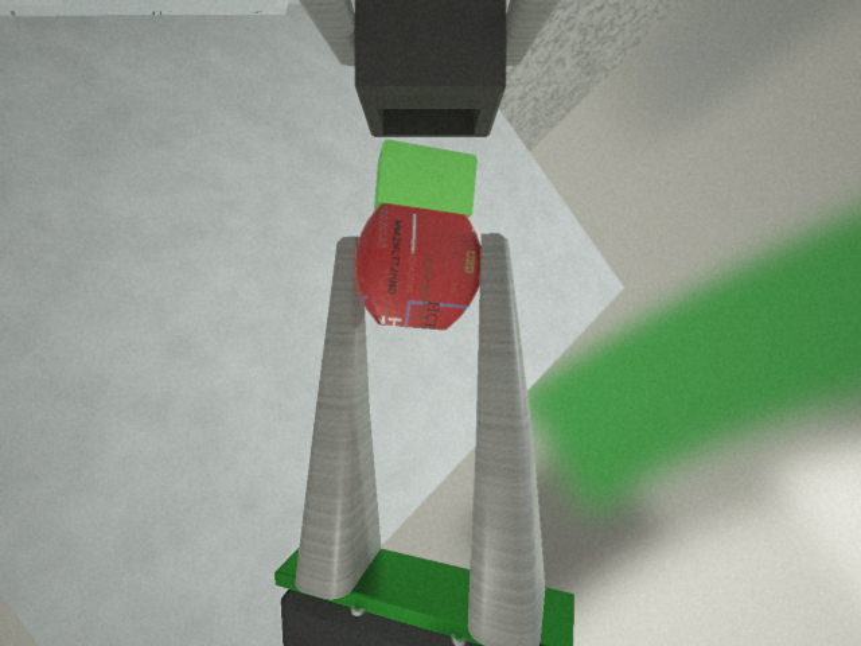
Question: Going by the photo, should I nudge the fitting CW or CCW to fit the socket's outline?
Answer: Nudge it 12° CCW.

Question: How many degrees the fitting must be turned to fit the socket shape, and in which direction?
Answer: 12° counterclockwise

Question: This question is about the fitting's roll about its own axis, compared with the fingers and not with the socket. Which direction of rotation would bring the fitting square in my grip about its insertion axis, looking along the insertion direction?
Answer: Counterclockwise

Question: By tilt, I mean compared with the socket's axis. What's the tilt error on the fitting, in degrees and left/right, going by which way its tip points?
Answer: 5° right

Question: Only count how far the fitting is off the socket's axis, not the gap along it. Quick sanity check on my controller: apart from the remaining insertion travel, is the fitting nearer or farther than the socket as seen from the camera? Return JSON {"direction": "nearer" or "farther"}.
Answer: {"direction": "nearer"}

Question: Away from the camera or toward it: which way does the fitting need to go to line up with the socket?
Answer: away

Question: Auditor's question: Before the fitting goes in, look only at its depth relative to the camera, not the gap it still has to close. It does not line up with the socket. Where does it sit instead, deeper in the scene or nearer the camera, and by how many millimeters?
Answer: Nearer the camera, 4.8 mm

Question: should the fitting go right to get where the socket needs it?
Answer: yes

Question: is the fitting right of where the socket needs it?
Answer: no

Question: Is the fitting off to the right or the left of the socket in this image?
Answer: The left
